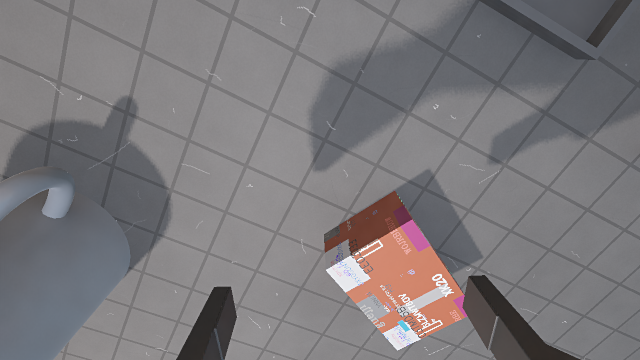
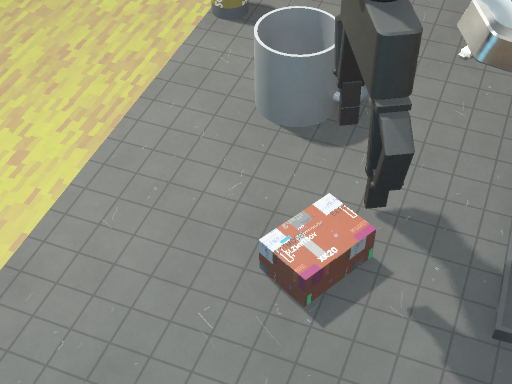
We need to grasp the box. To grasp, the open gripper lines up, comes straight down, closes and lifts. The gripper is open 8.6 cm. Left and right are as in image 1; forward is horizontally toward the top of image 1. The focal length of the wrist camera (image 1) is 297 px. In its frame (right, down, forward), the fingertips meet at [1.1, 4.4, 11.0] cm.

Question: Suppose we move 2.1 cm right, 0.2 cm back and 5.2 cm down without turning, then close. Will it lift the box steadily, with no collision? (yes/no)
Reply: no

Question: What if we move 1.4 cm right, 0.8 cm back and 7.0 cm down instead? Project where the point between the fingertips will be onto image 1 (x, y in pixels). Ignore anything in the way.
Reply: [359, 218]

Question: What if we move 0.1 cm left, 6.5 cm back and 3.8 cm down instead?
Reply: [336, 335]

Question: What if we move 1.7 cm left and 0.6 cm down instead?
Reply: [303, 285]
